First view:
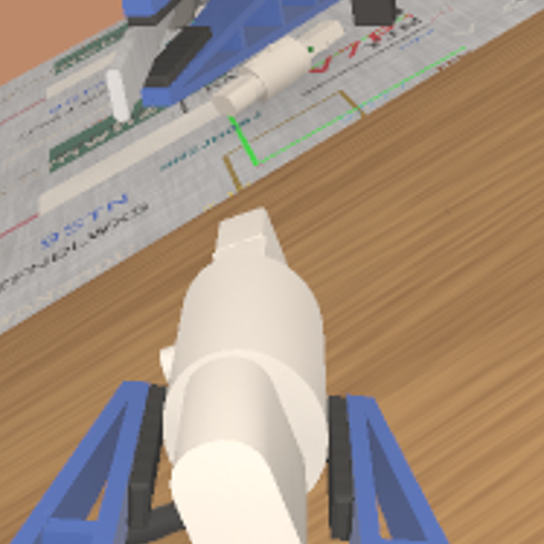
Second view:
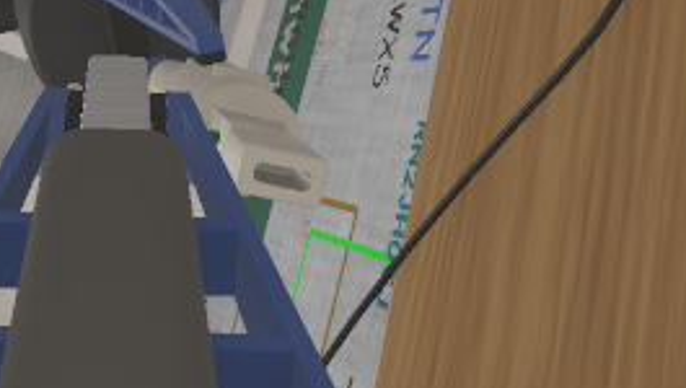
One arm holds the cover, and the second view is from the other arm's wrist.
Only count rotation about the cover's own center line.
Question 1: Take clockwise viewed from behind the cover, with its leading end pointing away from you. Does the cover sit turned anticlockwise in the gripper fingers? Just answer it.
yes
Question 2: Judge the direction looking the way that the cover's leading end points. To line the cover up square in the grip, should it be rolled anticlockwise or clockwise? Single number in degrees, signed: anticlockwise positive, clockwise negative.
-24
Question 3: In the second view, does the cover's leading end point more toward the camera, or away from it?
toward
